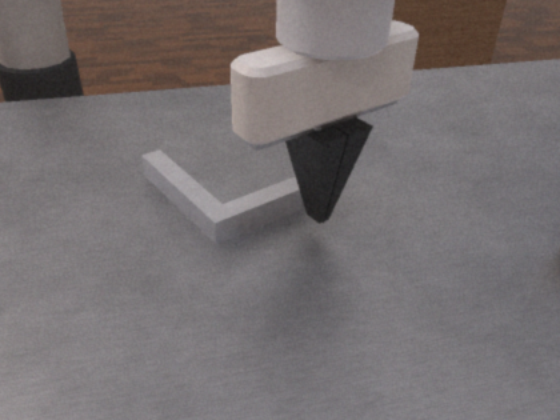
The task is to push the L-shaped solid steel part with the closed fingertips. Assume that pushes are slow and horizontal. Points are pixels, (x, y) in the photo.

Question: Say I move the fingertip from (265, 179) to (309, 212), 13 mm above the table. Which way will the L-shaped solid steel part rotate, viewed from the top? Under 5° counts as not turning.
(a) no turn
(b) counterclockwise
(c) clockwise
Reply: c
